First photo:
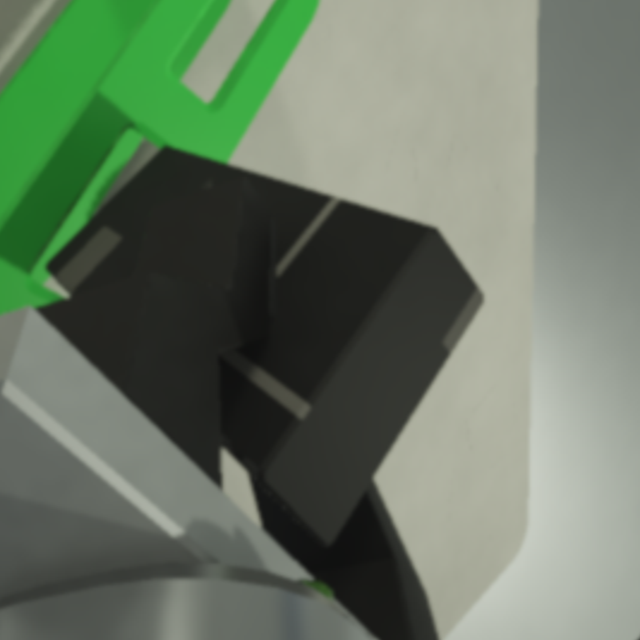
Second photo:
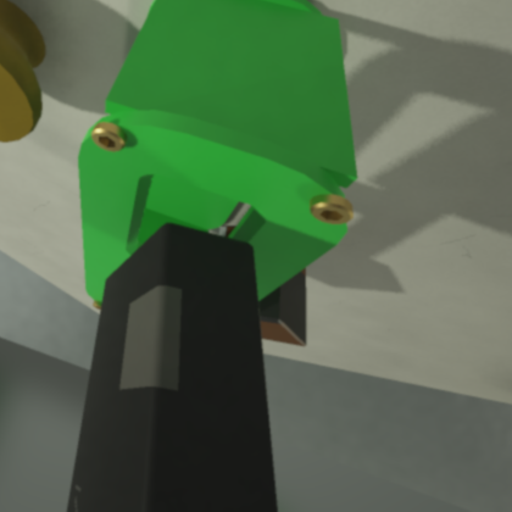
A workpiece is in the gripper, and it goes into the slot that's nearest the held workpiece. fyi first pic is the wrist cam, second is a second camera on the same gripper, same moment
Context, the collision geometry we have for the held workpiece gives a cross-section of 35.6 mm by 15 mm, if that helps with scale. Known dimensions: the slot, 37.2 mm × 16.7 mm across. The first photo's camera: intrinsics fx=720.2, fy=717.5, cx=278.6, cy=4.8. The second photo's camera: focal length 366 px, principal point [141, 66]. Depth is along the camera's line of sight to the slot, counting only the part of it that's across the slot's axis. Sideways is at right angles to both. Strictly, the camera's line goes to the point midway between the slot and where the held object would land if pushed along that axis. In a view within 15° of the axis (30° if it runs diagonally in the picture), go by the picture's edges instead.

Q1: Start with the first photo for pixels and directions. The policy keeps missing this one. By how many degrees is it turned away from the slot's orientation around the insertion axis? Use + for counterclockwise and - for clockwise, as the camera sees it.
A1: -13°
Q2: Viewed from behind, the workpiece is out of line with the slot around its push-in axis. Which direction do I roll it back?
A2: Counterclockwise
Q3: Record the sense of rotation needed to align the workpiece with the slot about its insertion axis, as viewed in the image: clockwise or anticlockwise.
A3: anticlockwise
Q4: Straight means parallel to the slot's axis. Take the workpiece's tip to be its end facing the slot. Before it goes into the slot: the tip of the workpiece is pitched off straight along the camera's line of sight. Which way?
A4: Away from the lens
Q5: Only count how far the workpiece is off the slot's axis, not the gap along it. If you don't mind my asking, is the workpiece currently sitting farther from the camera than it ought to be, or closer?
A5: farther
